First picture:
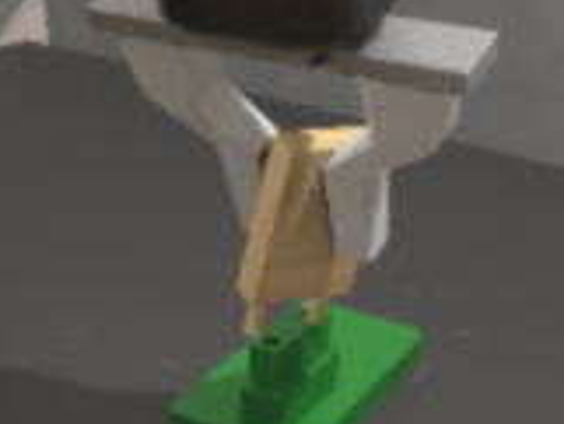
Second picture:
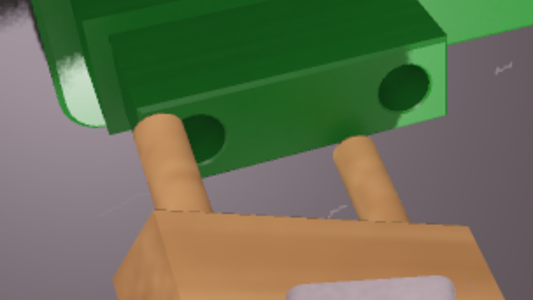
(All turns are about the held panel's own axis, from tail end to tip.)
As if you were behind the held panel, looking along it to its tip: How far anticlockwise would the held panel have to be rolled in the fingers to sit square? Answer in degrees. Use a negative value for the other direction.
+28
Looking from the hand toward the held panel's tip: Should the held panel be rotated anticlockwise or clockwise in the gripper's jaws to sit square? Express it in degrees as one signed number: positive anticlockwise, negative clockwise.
+28
